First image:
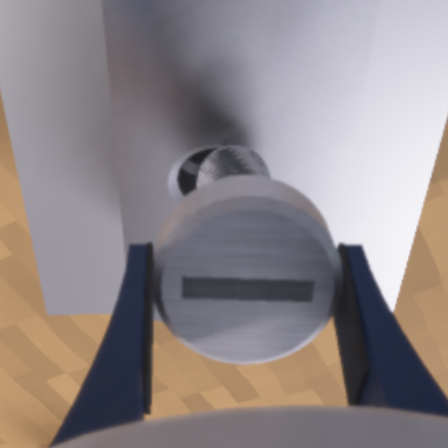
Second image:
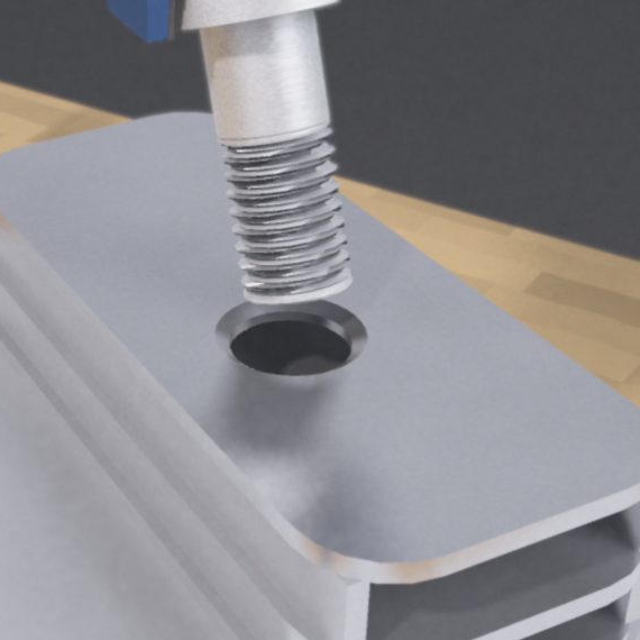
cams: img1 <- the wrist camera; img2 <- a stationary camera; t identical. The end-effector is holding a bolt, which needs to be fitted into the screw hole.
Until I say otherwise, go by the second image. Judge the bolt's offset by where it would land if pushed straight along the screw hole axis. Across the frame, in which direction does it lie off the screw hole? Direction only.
right

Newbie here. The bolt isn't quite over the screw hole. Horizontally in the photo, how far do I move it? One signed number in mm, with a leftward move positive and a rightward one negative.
+0.8 mm

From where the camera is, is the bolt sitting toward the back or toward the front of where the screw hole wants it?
back

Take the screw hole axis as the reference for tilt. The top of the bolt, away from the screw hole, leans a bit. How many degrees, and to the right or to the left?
10° to the left

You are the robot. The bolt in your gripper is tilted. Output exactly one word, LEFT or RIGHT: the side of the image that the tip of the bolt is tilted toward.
RIGHT

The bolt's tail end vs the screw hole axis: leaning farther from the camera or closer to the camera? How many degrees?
15° farther
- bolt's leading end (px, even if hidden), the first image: (233, 179)
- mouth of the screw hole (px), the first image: (215, 183)
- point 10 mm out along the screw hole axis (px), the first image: (216, 212)
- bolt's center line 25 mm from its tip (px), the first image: (239, 225)
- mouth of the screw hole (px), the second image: (290, 333)
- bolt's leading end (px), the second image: (298, 289)
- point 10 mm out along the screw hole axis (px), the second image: (292, 271)
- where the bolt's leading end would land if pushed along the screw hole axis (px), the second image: (297, 313)
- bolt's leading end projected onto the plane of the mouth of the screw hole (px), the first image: (232, 167)

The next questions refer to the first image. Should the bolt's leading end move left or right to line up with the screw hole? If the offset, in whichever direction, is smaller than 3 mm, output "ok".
left

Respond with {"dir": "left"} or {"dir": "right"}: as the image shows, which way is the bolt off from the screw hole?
{"dir": "right"}
